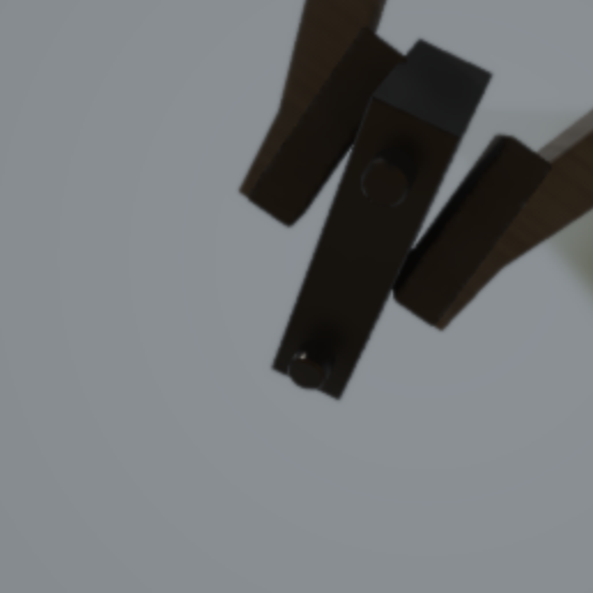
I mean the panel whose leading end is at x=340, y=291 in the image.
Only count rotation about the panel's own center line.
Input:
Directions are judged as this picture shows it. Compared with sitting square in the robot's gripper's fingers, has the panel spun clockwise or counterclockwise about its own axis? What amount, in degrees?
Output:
12 deg counterclockwise
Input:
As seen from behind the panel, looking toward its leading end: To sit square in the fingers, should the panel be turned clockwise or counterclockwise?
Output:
counterclockwise
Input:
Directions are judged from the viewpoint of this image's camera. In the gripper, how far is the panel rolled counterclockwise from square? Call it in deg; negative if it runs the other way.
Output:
12
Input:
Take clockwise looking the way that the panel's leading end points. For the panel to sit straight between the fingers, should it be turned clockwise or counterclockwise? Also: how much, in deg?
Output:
12 deg counterclockwise
